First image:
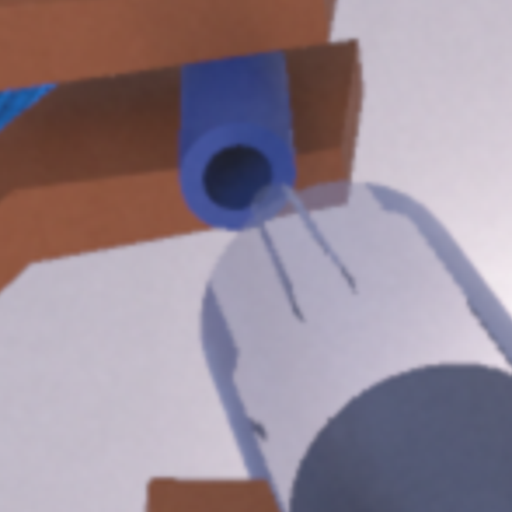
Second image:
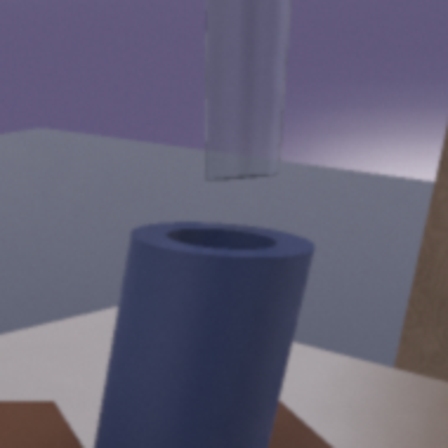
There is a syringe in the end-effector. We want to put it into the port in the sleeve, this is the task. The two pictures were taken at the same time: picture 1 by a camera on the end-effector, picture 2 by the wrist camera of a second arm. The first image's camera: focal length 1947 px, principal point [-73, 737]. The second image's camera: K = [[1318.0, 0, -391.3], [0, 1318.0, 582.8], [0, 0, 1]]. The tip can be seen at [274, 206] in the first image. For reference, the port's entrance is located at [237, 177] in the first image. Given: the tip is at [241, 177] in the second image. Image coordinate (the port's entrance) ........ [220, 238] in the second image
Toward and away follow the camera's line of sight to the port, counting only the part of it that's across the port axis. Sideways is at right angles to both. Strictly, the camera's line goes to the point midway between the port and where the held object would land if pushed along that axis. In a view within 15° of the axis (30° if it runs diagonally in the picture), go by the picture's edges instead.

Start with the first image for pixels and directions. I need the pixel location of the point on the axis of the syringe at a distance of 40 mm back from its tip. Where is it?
[398, 435]
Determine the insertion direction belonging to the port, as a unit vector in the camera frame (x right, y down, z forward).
[0.10, -0.65, 0.75]
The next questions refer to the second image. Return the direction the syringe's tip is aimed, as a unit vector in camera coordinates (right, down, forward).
[0.10, 0.95, 0.29]
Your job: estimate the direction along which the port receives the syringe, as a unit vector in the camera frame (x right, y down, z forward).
[0.00, 0.90, 0.44]
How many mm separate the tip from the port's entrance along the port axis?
2.6 mm
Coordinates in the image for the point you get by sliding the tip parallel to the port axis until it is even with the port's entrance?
[230, 228]
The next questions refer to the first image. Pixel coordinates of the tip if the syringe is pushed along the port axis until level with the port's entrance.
[273, 190]
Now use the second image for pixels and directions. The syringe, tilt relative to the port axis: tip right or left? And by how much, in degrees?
Right, 9 degrees
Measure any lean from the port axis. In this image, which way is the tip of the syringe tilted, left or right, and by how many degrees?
Right, 9 degrees
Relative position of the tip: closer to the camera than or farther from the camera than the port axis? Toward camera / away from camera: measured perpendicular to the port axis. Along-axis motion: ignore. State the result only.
Farther
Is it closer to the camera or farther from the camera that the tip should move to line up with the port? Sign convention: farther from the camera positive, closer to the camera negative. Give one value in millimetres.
-2.9
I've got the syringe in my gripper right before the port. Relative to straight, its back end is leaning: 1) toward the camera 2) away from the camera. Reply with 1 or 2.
2
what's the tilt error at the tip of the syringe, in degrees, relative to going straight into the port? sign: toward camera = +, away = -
+6°
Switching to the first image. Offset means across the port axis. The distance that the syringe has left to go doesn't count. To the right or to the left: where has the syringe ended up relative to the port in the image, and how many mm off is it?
To the right, 2.6 mm
